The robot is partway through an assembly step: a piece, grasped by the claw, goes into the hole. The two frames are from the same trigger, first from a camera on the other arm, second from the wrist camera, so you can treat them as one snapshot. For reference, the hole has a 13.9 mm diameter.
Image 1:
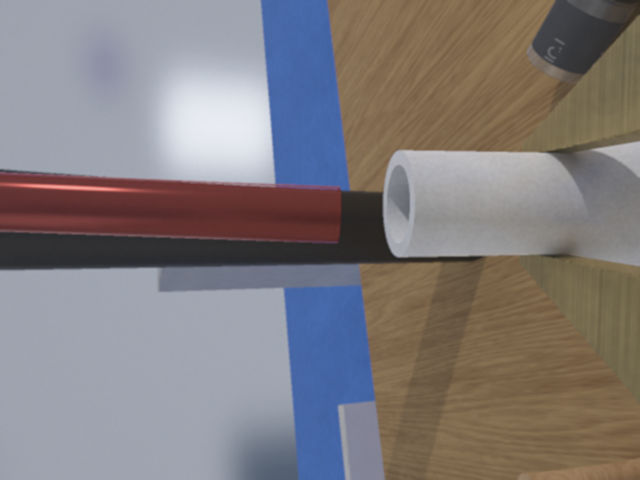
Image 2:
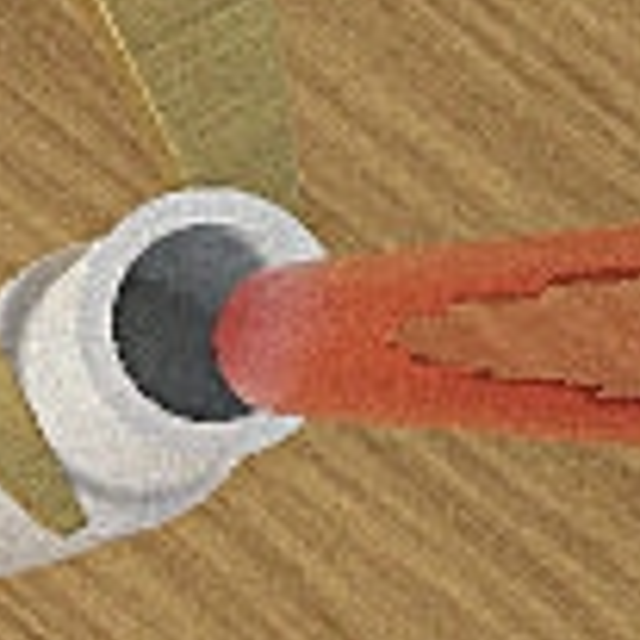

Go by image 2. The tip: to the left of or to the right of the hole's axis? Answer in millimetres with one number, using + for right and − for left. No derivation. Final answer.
3.4

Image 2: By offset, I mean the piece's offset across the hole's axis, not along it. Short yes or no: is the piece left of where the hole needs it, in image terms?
No

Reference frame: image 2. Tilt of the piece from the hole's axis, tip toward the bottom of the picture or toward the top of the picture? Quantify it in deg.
Up, 6.3°

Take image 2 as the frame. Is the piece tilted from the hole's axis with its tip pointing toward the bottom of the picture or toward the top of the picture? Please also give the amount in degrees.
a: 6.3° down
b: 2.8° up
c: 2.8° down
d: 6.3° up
d

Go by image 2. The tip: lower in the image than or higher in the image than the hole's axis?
Lower

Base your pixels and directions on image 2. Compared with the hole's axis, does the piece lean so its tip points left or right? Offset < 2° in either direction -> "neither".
neither
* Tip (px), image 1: [338, 214]
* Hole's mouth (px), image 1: [397, 204]
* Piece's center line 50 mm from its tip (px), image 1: [53, 204]
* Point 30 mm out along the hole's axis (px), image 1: [224, 204]
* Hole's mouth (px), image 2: [211, 322]
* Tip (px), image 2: [291, 339]
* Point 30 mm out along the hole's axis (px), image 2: [306, 263]
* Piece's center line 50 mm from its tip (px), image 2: [513, 336]
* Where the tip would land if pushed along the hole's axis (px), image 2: [261, 356]
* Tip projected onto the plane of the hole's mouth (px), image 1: [391, 214]

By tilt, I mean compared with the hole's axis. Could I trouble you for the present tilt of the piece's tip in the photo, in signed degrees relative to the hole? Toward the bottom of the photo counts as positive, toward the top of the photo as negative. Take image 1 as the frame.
+2.3°
